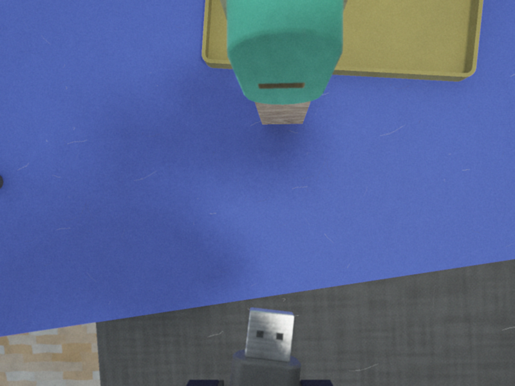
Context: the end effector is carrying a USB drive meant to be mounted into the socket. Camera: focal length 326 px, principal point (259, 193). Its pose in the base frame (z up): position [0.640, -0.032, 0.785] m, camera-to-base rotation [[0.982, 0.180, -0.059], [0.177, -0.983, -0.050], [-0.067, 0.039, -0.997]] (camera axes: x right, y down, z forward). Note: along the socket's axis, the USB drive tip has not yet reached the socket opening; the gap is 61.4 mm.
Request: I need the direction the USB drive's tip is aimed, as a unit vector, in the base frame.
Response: [-0.07, 0.98, -0.20]

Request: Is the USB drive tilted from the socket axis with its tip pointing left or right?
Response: Right

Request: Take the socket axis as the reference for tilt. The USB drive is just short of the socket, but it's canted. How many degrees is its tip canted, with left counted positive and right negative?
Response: -6°

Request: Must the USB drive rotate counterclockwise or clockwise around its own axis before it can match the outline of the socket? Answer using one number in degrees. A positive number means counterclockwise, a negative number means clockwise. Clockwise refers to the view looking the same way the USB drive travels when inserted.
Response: 4

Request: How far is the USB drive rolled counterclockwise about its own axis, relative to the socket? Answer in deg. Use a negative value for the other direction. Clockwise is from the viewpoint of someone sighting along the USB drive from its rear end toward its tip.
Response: -4

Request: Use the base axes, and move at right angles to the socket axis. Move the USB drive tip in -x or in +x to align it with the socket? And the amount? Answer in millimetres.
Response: +x, 2.6 mm

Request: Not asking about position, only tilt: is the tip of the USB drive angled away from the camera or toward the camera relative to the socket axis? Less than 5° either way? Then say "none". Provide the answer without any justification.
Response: Away

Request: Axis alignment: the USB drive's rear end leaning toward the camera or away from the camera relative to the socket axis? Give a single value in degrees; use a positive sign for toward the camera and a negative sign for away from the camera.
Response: 11

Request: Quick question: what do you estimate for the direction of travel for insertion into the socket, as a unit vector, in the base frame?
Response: [-0.18, 0.98, 0.00]

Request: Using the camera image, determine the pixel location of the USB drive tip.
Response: (271, 311)

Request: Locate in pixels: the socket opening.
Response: (281, 85)

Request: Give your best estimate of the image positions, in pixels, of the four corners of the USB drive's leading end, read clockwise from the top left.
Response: (250, 307), (292, 312), (294, 315), (250, 310)

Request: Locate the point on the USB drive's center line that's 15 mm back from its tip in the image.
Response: (265, 369)

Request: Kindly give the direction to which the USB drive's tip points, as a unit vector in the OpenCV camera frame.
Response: [0.11, -0.98, 0.15]

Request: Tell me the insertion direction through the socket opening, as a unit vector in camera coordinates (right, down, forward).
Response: [0.00, -1.00, -0.04]

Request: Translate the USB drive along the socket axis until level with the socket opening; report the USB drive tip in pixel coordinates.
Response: (271, 84)
